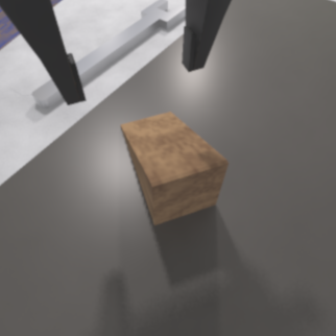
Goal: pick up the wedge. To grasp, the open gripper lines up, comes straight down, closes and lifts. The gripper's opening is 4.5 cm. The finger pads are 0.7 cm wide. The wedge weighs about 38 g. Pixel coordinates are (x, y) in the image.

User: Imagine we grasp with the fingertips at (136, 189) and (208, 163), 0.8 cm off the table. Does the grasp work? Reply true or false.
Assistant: true
